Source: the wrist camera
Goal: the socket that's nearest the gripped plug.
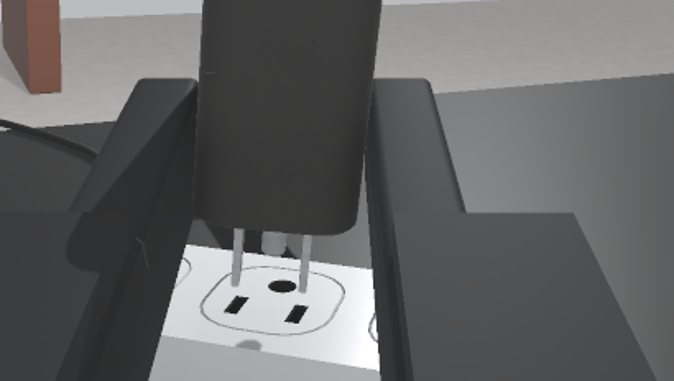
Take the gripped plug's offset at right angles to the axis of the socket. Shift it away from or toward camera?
Away

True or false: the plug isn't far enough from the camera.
True

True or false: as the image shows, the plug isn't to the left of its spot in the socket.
False

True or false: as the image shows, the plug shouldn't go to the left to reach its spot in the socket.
True

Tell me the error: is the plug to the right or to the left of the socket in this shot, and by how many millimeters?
To the left, 0.7 millimeters

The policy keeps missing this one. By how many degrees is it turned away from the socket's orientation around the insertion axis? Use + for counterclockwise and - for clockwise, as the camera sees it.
14°

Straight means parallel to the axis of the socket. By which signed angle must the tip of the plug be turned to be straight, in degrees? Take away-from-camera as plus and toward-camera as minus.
-7°

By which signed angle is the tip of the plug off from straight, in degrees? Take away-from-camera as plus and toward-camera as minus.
+7°

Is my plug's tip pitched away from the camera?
Yes.

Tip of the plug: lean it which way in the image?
Right

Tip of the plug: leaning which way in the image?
Left

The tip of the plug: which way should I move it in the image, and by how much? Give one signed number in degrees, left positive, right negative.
-3°
